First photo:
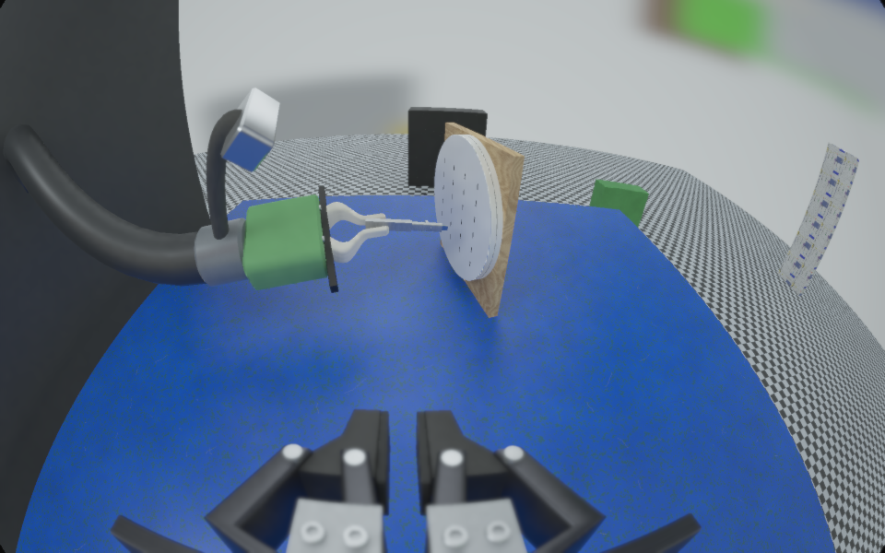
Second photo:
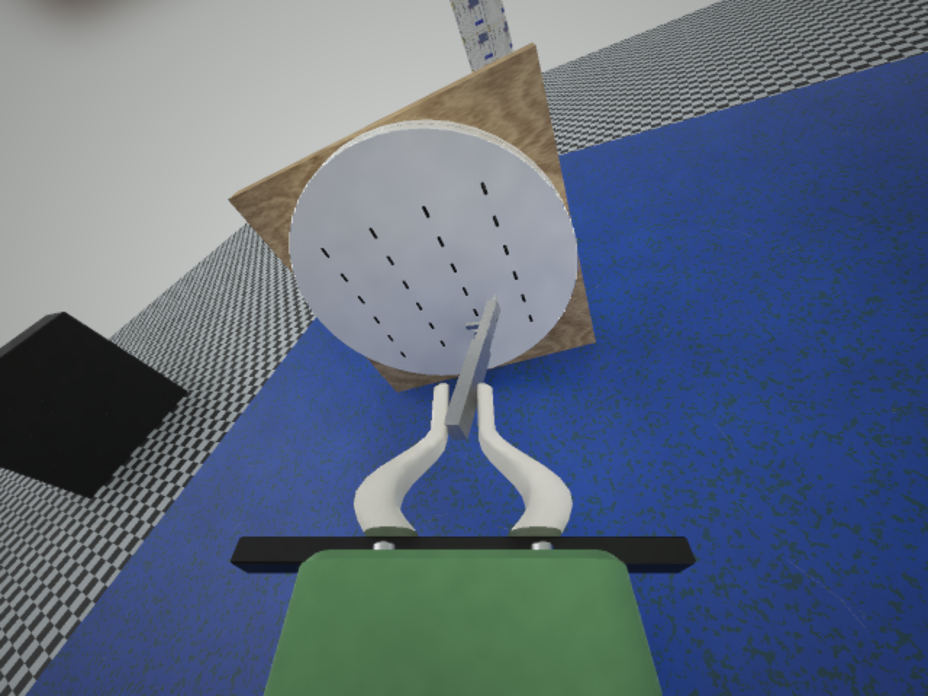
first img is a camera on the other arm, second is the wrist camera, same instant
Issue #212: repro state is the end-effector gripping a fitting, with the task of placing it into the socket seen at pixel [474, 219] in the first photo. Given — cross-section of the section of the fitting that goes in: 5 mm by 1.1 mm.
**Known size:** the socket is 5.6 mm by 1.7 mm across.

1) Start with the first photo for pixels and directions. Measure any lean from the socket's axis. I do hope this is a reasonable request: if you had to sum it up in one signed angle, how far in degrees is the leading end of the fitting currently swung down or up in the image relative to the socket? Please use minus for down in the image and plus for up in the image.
-10°
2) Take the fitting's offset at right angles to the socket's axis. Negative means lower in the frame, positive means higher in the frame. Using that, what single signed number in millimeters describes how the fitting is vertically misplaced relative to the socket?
-4 mm
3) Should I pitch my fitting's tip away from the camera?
Yes.
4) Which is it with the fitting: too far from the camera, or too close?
Too far from the camera, 13 mm.
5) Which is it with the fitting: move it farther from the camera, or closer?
Move it closer to the camera, 13 mm.
